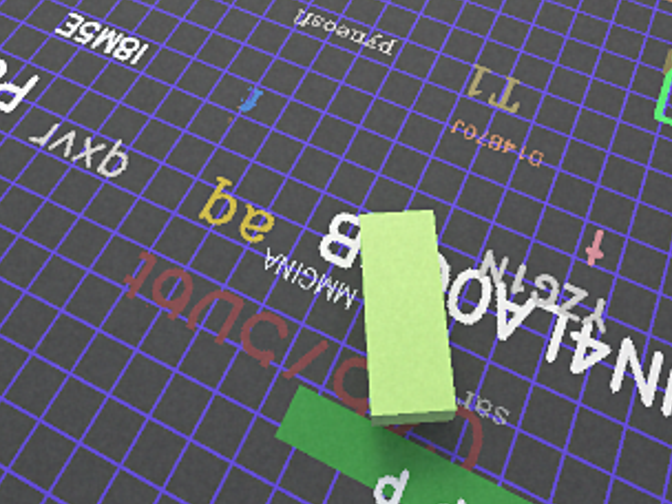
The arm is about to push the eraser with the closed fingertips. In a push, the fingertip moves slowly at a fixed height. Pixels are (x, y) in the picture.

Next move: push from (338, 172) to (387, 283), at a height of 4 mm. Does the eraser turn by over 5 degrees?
No
